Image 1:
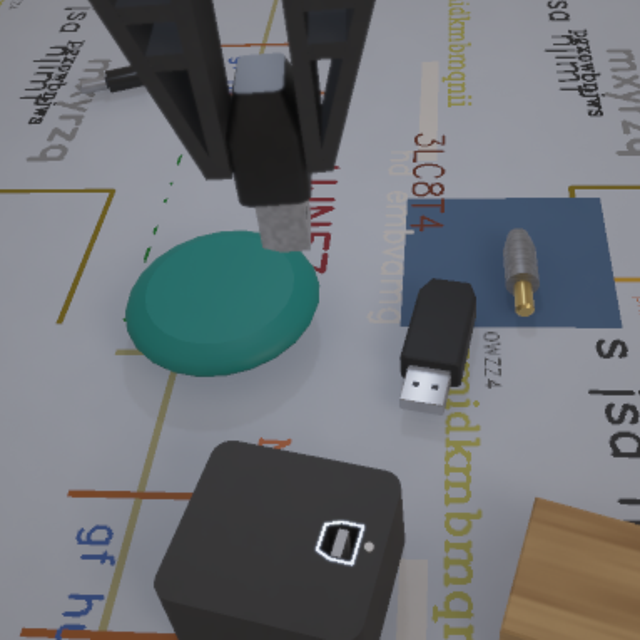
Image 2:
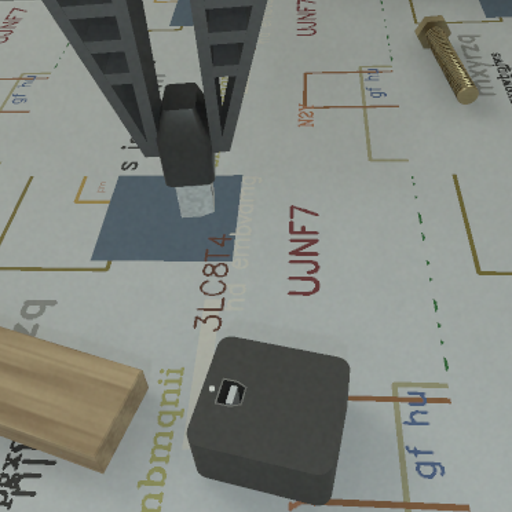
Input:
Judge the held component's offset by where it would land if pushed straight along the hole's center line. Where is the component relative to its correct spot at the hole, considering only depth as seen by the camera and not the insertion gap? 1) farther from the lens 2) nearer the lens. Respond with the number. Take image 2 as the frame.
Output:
2
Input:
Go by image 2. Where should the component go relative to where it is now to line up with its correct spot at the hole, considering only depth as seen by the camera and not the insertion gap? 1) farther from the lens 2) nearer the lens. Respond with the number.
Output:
1
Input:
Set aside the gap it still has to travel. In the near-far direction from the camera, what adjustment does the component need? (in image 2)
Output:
Move it farther from the camera.
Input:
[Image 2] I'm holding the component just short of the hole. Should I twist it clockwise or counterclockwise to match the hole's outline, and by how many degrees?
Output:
Clockwise, 17.0 degrees.
